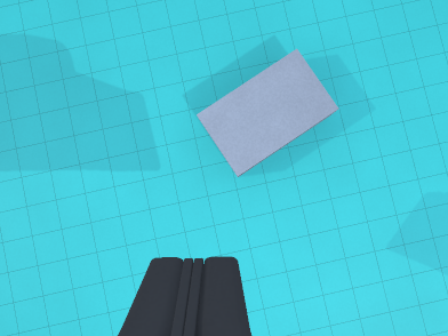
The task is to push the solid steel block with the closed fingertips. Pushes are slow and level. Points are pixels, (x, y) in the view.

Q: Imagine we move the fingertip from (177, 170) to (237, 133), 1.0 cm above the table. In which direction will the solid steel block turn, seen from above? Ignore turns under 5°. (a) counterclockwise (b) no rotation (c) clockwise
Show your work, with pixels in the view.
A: In the view, it goes mostly right.
The center of mass is at (266, 115).
The push's line passes through the center of mass.
Pushing right, through the center of mass, slides it with almost no turn.
Answer: b
